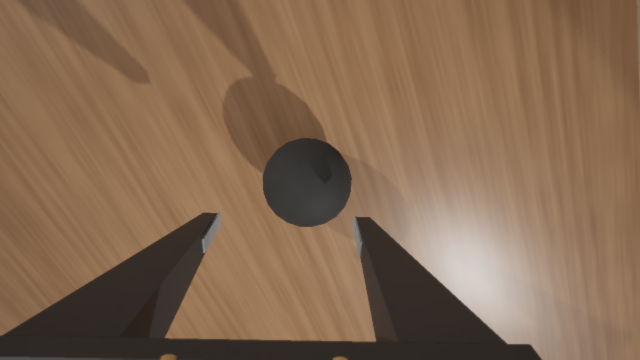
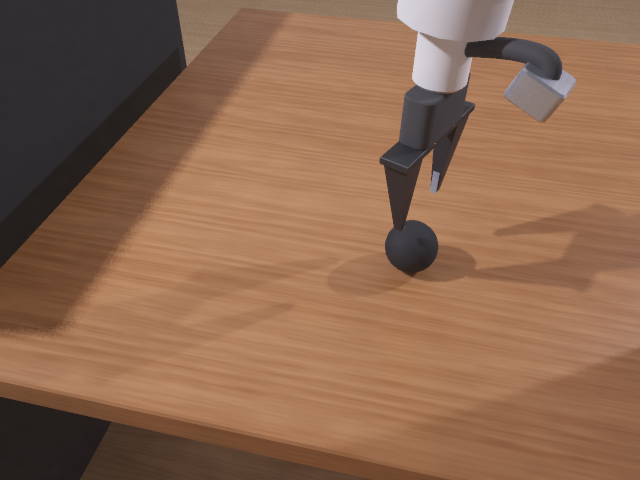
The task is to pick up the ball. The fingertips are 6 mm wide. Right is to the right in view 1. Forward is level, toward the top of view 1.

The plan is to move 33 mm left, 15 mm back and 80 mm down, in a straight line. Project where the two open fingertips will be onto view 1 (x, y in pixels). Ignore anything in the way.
[206, 184] and [291, 186]

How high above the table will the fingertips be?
-18 mm

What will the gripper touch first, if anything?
The ball
